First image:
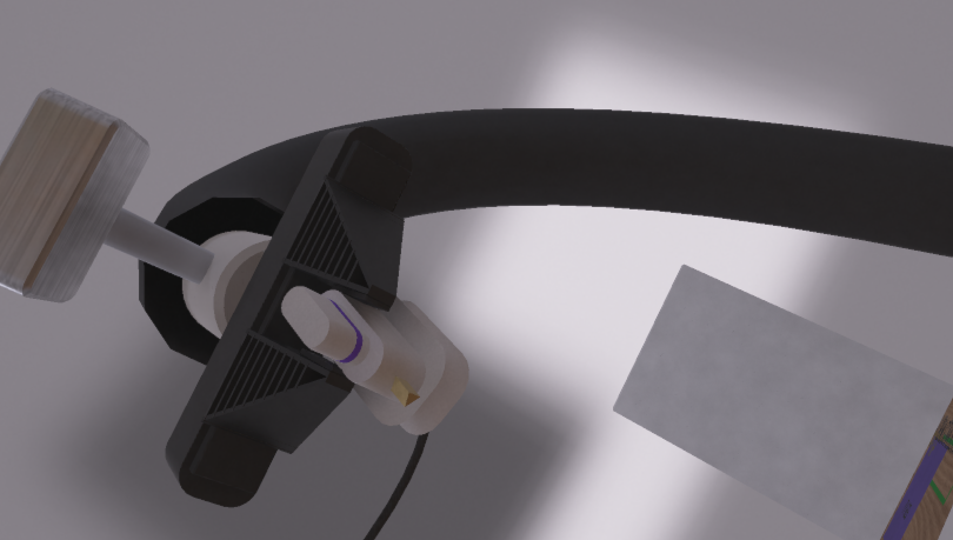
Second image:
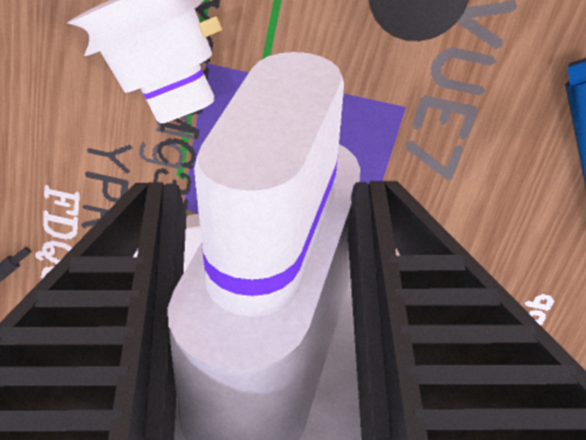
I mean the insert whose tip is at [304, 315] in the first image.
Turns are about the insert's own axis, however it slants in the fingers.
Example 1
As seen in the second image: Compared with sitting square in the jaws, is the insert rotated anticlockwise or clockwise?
Clockwise

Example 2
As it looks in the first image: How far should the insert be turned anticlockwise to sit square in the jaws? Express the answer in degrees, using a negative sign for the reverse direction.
19
